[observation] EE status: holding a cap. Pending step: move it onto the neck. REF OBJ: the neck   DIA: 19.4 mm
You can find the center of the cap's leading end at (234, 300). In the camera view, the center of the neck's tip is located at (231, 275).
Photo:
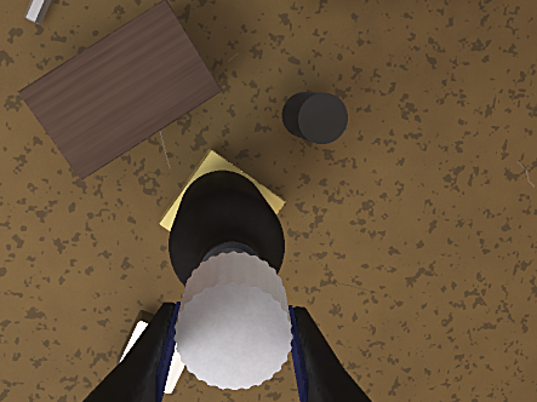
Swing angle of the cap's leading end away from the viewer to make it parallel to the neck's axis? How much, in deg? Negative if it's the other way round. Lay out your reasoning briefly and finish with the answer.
Leading end at (234, 300)
10 mm back along its center line: (233, 319)
If it were straight, that would be at (236, 314)
The difference has a component of 4.5 px away from the viewer
At about 4.31 px/mm, that's 4.5 / 4.31 = 1.0 mm
Its rear end leans asin(1.0 / 10) = 6° that way, so its leading end points toward the viewer
Answer: 6
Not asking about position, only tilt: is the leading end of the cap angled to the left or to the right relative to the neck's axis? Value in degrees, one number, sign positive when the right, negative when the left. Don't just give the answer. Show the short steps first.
Leading end at (234, 300)
10 mm back along its center line: (233, 319)
If it were straight, that would be at (236, 314)
The difference has a component of 3.5 px to the left
At about 4.48 px/mm, that's 3.5 / 4.48 = 0.8 mm
Its rear end leans asin(0.8 / 10) = 5° that way, so its leading end points to the right
Answer: 5
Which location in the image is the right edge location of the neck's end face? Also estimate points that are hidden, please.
(265, 270)
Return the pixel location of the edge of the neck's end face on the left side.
(197, 280)
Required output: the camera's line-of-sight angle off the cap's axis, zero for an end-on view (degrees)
26°
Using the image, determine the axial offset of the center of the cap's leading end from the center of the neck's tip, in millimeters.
21.7 mm
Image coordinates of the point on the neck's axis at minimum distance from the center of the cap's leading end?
(234, 301)
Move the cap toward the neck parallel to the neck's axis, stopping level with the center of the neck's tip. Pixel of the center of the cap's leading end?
(231, 274)
